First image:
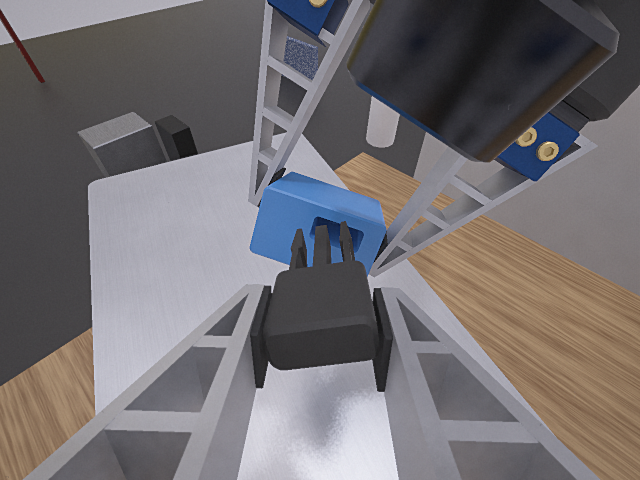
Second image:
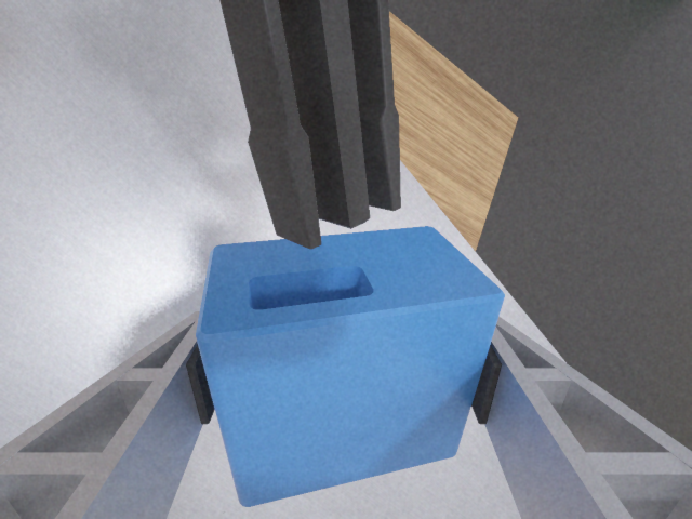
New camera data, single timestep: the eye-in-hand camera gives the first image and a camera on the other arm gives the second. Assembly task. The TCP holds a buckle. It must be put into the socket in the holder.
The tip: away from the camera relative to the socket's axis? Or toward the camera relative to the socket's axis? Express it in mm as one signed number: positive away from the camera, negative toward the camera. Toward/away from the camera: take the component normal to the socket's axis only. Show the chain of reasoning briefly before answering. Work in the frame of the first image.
The first image: tip at (323, 236), socket at (336, 235)
The second image: tip at (340, 220), socket at (310, 285)
Let g be the gap along the axis, d the offset away from the first image's camera, and s the offset to the right in the first image
s ≈ -3.9 mm
In the first image it looks 1.3 mm out along the axis: 0.32 g + 0.95 d + 0.05 s = 1.3
In the second image it looks 8.2 mm out along the axis: 0.83 g + 0.55 d - 0.1 s = 8.2
Solving: g = 10.8 mm, d = -2.1 mm
=> -2.1
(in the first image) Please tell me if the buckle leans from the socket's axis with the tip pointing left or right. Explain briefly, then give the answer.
Tip at (323, 236)
30 mm back along its center line: (322, 294)
If it were straight, that would be at (308, 279)
The difference has a component of 17.5 px right
At about 4.53 px/mm, that's 17.5 / 4.53 = 3.9 mm
Its rear end leans asin(3.9 / 30) = 7° that way, so its tip points left
=> left
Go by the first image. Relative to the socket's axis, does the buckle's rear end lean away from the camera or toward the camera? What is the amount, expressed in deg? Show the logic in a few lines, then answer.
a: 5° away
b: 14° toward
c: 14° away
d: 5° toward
Tip at (323, 236)
30 mm back along its center line: (322, 294)
If it were straight, that would be at (308, 279)
The difference has a component of 11.2 px away from the camera
At about 4.02 px/mm, that's 11.2 / 4.02 = 2.8 mm
Its rear end leans asin(2.8 / 30) = 5° that way, so its tip points toward the camera
=> a
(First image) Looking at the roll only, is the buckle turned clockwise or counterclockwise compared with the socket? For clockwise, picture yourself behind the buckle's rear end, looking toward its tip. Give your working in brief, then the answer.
Across its tip, its midline runs from (299, 240) to (348, 232)
Matched to the socket, that would run from (299, 229) to (346, 243)
So it's rolled about 28° counterclockwise
=> counterclockwise
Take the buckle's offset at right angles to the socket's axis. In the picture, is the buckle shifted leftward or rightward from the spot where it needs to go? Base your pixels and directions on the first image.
It's shifted leftward.
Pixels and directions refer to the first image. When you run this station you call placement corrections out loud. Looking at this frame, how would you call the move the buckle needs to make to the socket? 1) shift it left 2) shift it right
2
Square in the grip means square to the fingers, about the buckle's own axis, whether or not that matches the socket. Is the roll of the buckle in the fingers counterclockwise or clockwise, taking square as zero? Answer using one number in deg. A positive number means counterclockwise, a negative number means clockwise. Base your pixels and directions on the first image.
11
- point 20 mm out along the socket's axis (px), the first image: (331, 257)
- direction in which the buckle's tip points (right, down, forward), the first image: [0.02, -0.45, 0.89]
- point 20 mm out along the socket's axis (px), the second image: (305, 145)
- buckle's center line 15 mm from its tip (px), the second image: (321, 92)
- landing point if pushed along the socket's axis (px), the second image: (339, 289)
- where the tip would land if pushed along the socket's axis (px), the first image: (326, 226)
